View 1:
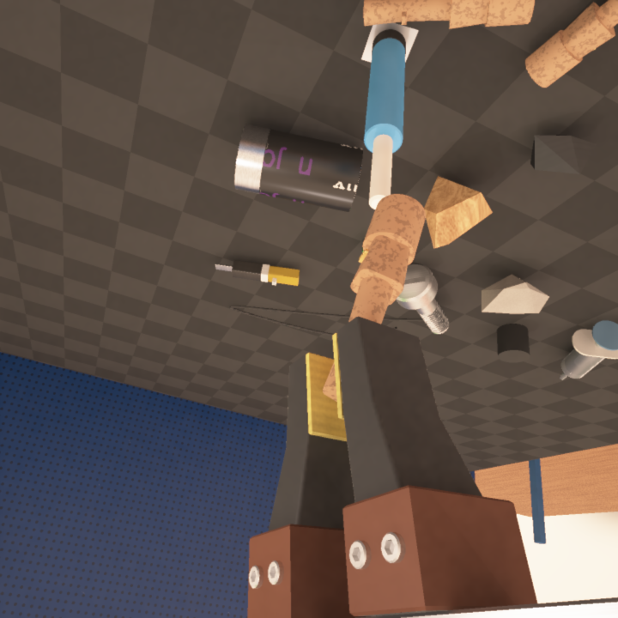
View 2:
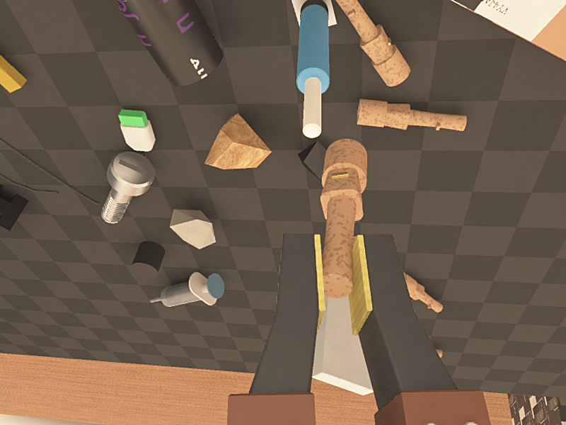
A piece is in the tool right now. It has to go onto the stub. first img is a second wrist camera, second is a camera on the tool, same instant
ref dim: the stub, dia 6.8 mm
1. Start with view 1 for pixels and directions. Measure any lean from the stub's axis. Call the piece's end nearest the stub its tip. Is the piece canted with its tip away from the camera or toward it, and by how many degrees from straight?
Tip away from the camera, 1.6°
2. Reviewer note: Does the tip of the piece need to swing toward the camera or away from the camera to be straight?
The tip needs to swing 1.6° toward the camera.
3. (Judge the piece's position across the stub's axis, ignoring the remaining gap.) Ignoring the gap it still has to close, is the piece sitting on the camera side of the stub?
Yes
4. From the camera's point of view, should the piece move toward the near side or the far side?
Toward the far side.
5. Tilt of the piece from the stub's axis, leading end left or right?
Right
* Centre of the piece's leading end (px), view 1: (400, 212)
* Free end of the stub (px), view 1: (379, 204)
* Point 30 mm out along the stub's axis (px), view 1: (374, 278)
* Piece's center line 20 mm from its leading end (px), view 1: (384, 263)
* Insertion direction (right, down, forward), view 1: [0.12, -0.83, 0.54]
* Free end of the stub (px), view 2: (311, 132)
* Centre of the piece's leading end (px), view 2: (346, 156)
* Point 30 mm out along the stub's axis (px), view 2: (310, 191)
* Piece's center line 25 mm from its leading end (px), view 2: (342, 199)
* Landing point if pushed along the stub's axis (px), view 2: (345, 131)
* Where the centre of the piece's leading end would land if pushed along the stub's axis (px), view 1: (401, 180)
